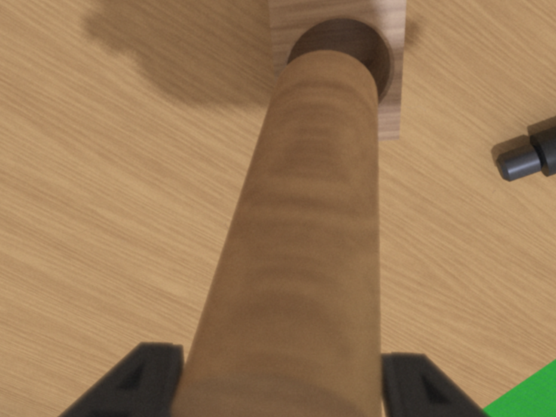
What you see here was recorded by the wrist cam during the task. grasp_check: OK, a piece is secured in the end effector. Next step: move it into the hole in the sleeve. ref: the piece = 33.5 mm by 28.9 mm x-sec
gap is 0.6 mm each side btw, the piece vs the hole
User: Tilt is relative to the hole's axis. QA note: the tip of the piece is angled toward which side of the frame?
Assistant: Right

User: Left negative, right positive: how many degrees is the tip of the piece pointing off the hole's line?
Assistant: 9°

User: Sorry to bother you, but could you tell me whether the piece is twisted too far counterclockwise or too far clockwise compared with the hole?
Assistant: Clockwise

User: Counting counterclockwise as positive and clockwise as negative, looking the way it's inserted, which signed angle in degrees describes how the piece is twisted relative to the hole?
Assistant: -7°

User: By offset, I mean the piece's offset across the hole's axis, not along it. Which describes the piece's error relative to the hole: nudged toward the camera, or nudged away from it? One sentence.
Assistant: It's nudged away from the camera.

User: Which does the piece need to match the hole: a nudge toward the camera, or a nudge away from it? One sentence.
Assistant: It needs a nudge toward the camera.

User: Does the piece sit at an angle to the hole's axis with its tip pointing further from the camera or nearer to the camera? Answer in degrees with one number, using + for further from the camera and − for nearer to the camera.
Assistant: -3
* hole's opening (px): x=338, y=72
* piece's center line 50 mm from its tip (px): x=307, y=209
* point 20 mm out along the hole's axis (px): x=345, y=98
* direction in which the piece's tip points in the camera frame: [0.18, -0.62, 0.76]
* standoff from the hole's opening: 1.03 cm
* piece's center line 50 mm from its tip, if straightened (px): x=341, y=194
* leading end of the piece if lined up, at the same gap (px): x=341, y=85
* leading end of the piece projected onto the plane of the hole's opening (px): x=322, y=87
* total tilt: 9°
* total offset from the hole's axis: 0.62 cm
